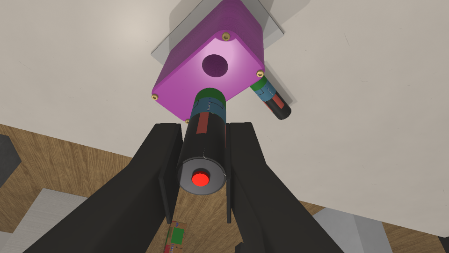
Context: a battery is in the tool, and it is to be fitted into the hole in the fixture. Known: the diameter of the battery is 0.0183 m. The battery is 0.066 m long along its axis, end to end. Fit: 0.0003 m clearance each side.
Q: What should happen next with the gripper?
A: Tilt the battery's rear end 17 deg away from the viewer, pivoting on its tip. Move the battery 1.5 mm to the left and 2.4 mm away from the viewer. Then guide it straight in.
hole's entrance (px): [215, 66]
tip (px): [210, 102]
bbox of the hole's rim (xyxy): [202, 54, 228, 77]
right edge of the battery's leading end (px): [225, 105]
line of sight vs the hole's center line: 33 deg
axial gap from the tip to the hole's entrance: 41.3 mm
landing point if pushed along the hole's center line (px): [217, 63]
